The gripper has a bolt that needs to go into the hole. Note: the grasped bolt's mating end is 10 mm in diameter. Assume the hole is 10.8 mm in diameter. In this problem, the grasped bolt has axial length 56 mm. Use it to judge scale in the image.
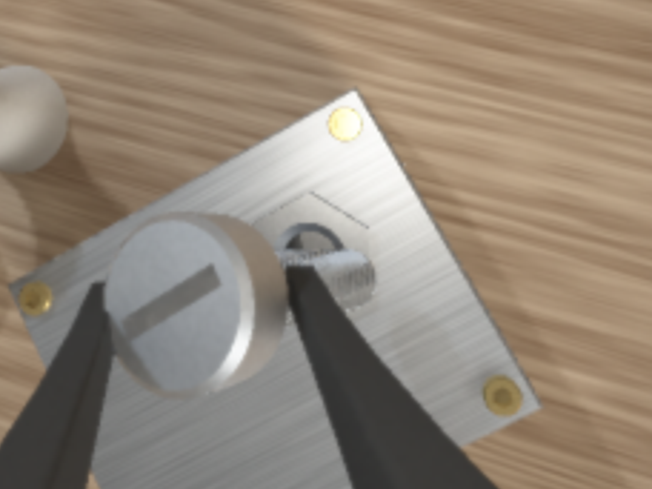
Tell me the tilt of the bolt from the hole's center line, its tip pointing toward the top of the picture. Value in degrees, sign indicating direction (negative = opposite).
-7
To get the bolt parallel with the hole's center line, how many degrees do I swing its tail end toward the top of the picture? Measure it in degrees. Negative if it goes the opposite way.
-7
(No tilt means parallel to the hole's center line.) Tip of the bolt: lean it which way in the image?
Left
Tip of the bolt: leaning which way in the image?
Right
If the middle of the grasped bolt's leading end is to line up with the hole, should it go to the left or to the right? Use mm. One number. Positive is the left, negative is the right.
8.7
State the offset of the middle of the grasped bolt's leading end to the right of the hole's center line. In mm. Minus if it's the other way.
8.7
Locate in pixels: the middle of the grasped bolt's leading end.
(350, 278)
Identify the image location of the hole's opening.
(308, 261)
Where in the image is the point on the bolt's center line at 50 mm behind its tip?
(199, 299)
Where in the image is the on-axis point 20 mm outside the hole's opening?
(296, 282)
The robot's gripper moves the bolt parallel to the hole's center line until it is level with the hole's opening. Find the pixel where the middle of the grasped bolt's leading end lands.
(354, 262)
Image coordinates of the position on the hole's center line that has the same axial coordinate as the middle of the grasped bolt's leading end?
(299, 277)
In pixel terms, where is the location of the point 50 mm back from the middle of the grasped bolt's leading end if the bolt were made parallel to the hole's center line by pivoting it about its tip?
(325, 374)
